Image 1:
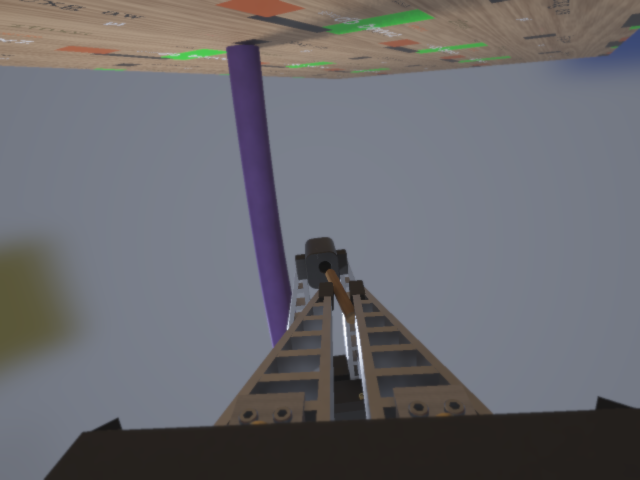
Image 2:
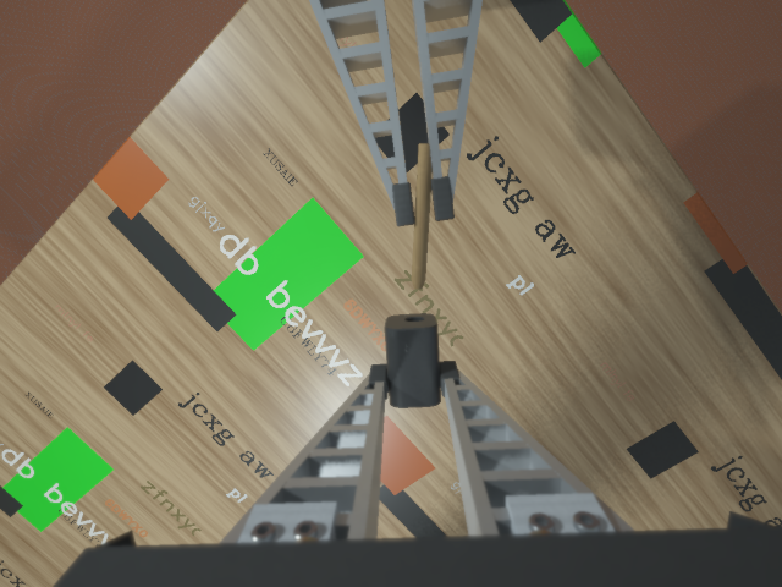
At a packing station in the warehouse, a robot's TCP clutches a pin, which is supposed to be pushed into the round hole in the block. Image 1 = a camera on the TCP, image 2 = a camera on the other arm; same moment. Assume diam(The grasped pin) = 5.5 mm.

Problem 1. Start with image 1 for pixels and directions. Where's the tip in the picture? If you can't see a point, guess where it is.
x=329, y=271
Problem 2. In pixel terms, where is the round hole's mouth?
x=325, y=267
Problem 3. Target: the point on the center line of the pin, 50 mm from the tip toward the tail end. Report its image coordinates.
x=350, y=315
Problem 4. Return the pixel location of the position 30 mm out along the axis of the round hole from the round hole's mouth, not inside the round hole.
x=328, y=289
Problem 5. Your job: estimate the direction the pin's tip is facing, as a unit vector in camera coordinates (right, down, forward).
[-0.15, -0.27, 0.95]
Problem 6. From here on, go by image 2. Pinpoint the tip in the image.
x=417, y=288
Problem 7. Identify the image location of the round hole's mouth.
x=414, y=319
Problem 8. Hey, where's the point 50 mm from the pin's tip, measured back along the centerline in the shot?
x=425, y=152
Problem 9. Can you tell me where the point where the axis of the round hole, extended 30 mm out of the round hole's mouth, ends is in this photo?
x=410, y=240
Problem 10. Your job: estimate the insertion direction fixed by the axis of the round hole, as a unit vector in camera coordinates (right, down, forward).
[0.06, 0.98, 0.18]
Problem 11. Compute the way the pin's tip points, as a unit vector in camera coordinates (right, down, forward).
[-0.05, 0.98, 0.18]
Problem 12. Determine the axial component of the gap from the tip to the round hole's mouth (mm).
12 mm
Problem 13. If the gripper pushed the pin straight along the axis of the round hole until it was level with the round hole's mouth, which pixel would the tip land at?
x=419, y=317
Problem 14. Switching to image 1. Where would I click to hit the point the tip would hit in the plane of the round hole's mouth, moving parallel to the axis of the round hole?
x=328, y=264
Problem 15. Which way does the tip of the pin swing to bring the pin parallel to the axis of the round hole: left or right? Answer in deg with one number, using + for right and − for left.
6
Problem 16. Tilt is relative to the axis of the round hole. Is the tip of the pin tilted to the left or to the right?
The tip is tilted to the left.
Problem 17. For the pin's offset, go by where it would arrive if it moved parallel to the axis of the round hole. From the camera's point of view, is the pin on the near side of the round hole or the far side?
The near side.
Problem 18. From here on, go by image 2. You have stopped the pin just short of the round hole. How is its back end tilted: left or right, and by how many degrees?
Right, 6°
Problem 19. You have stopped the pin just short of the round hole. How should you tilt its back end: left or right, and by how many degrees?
Left, 6°
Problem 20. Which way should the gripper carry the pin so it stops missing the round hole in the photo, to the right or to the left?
It should carry it to the left.
